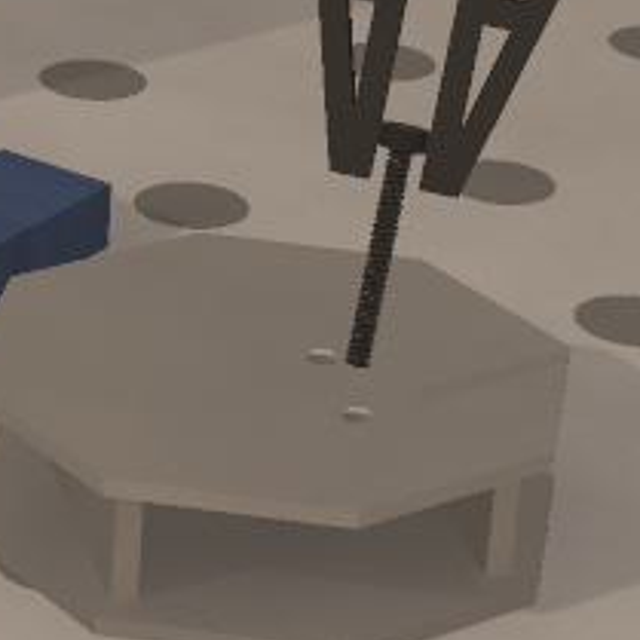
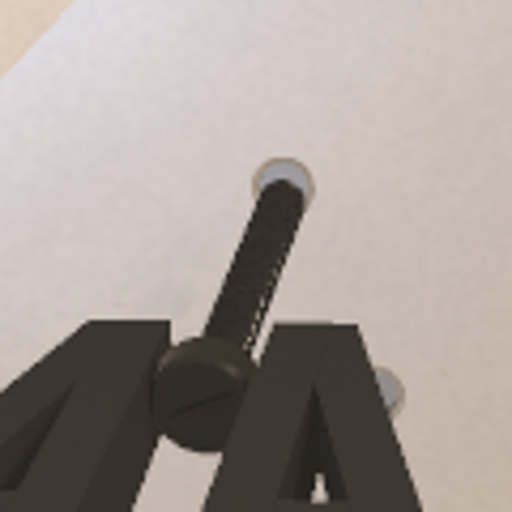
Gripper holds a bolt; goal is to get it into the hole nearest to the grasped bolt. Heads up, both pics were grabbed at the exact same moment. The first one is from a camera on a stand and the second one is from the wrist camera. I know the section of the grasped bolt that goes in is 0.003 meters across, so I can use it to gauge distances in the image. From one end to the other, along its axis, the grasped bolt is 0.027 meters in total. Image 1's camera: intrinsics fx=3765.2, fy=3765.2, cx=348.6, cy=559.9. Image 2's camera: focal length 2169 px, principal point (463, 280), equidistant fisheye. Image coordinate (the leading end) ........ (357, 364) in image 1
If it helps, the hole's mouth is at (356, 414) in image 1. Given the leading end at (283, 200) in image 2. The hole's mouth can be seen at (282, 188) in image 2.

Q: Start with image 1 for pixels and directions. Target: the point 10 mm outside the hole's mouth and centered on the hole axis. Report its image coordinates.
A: (363, 335)

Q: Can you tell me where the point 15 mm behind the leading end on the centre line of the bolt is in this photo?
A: (383, 234)

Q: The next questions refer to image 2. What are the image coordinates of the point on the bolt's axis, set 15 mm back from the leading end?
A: (242, 303)

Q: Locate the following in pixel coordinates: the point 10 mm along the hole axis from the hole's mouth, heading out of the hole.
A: (271, 209)

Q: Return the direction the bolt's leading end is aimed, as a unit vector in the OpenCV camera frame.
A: [0.08, -0.42, 0.91]

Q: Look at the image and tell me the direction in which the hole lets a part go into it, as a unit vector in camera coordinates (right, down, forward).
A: [-0.01, -0.17, 0.99]

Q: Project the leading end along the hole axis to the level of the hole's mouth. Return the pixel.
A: (290, 187)

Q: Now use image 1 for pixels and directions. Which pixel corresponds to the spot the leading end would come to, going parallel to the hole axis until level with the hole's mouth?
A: (352, 414)

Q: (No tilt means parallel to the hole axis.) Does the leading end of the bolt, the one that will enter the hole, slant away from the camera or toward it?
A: toward

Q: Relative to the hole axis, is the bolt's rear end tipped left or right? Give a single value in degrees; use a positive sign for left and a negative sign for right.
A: -6

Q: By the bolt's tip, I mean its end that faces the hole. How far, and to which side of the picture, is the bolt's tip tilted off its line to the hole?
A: 6° to the left
